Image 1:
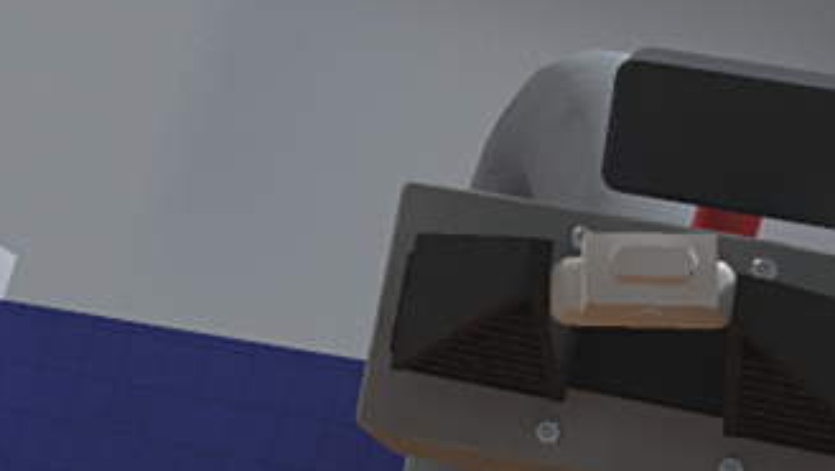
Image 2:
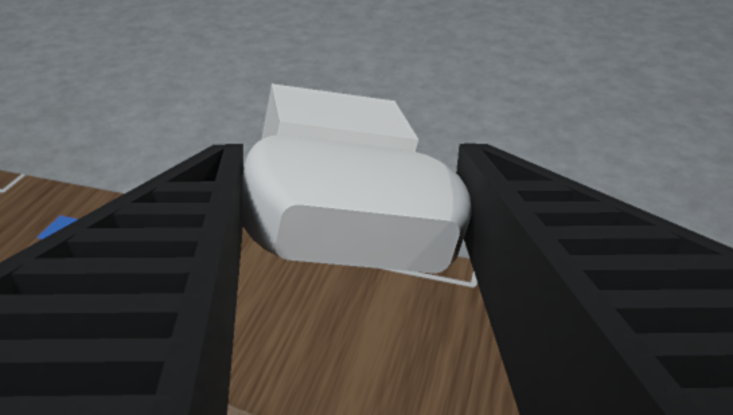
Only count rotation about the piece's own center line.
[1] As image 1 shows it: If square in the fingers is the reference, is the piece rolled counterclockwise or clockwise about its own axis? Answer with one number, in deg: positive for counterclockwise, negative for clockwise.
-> +10
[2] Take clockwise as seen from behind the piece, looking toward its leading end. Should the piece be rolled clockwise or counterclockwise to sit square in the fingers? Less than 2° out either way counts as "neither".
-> counterclockwise
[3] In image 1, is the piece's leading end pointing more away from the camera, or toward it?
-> toward
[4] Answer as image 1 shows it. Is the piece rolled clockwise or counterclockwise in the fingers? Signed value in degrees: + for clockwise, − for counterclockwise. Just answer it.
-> -10
